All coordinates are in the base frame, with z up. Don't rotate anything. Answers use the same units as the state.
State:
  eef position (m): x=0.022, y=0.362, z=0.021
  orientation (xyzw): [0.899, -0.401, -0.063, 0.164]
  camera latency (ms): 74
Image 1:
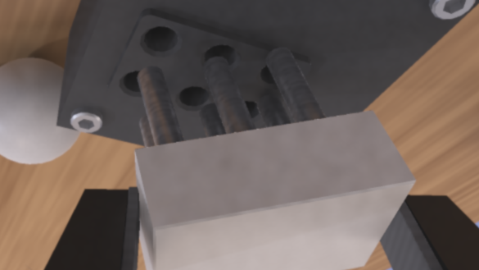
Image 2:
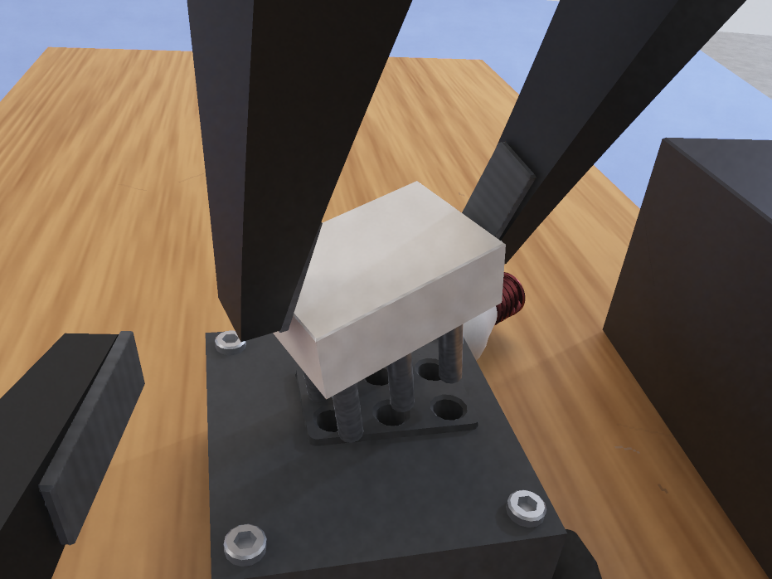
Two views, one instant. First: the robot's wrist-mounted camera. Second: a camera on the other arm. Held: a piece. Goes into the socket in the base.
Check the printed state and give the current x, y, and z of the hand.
x=0.022, y=0.362, z=0.021

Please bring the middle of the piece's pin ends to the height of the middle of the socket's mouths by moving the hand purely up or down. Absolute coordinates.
x=0.022, y=0.362, z=0.018
